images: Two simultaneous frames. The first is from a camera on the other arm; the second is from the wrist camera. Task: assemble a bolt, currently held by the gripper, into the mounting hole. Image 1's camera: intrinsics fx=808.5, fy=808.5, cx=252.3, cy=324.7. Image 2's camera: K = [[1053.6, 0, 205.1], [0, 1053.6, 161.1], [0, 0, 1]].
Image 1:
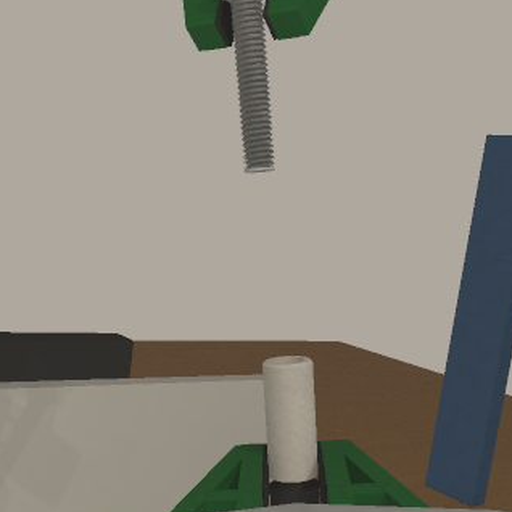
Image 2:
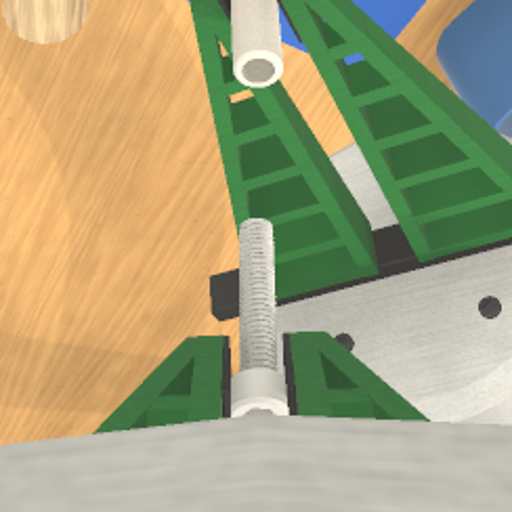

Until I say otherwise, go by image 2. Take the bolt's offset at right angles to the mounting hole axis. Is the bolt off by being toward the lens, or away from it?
Away from the lens, 3.0 mm.
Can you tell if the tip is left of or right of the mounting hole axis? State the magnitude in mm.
left, 1.7 mm
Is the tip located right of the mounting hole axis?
no
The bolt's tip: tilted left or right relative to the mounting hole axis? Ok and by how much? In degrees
right, 2 degrees
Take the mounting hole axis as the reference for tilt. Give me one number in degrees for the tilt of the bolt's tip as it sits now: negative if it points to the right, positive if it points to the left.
-2°
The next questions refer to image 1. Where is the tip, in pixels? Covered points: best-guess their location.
(259, 171)
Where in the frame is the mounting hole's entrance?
(287, 360)
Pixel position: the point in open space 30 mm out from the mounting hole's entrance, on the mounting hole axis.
(277, 170)
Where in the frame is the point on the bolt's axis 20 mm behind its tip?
(249, 36)
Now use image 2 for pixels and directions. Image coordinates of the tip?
(256, 228)
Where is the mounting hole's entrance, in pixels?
(258, 70)
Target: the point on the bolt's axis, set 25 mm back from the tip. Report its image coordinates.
(258, 379)
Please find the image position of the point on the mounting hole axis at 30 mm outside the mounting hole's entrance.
(267, 214)
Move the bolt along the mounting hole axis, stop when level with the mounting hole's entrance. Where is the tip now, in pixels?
(248, 85)
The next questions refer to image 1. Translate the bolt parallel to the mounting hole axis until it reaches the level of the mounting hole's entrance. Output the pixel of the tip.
(271, 363)
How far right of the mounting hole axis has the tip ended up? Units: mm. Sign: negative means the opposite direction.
-2.6
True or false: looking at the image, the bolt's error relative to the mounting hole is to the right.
False
